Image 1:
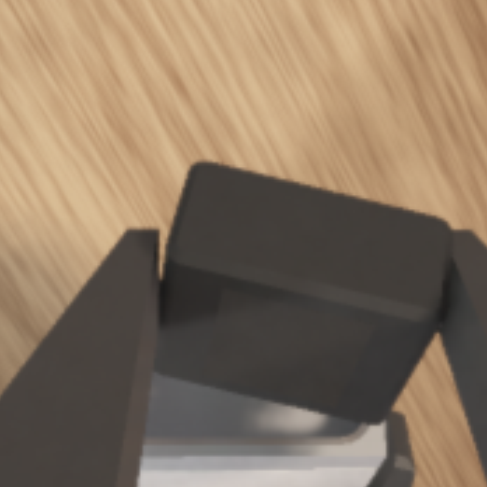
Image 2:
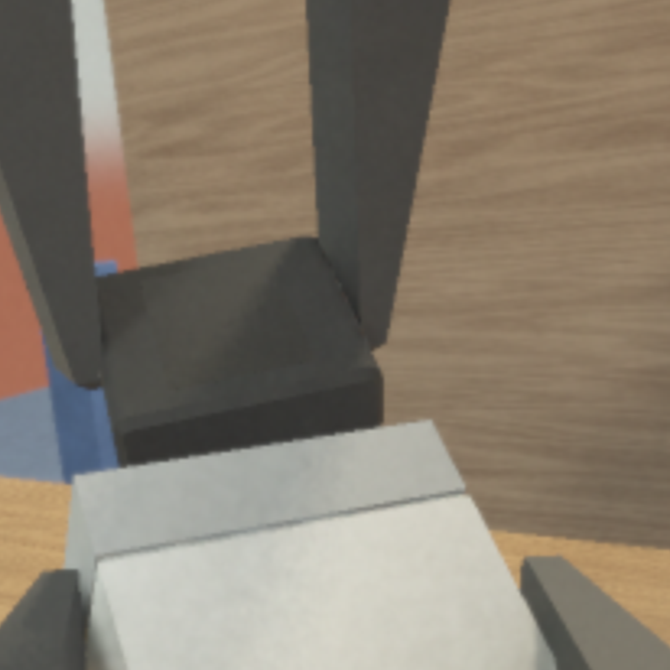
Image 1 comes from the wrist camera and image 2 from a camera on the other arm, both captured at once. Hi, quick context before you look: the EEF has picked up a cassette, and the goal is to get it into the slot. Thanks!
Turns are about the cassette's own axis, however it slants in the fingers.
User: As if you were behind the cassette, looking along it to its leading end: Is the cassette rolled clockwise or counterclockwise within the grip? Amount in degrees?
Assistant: Clockwise, 11°
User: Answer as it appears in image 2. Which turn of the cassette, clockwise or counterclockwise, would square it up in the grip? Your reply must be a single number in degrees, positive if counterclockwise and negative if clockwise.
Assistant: -11
